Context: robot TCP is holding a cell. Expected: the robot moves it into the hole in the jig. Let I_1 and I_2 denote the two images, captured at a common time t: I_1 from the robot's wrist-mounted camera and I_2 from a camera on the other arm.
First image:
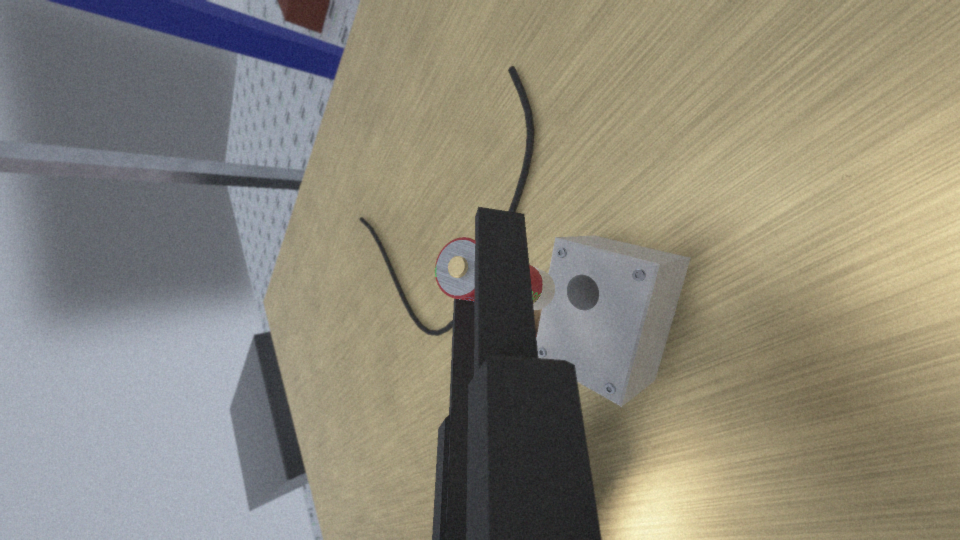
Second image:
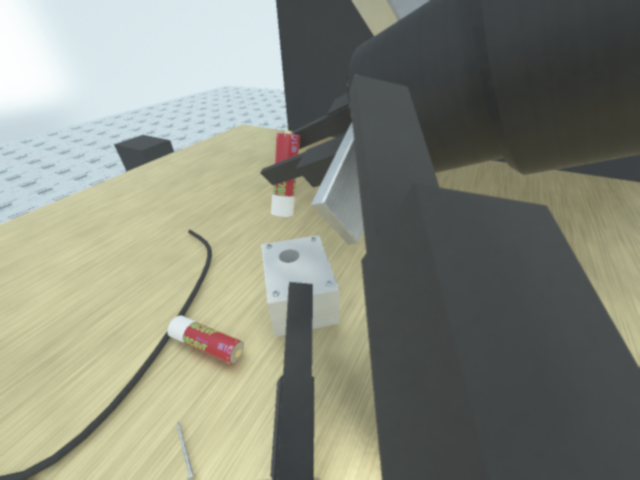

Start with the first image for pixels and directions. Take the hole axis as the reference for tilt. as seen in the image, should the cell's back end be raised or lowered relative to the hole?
it should be lowered.

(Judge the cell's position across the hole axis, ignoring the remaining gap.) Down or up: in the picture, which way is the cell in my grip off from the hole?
up

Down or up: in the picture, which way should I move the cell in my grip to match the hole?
down

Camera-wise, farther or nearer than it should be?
Nearer

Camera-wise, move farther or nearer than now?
Farther

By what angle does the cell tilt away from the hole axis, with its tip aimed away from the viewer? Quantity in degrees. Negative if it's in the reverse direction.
20.0

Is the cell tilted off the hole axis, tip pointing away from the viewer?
Yes
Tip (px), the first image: [535, 289]
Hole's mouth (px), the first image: [582, 292]
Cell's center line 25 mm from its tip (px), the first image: [505, 280]
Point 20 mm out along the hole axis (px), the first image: [554, 299]
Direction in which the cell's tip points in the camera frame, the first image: [0.48, 0.15, 0.86]
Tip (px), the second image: [282, 214]
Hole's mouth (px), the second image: [289, 255]
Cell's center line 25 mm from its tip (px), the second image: [285, 175]
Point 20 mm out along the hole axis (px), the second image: [286, 233]
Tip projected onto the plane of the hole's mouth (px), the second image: [286, 251]
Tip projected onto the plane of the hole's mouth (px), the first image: [582, 279]

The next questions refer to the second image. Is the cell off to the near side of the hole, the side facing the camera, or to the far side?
far

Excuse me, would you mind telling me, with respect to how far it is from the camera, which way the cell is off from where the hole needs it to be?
Too far from the camera
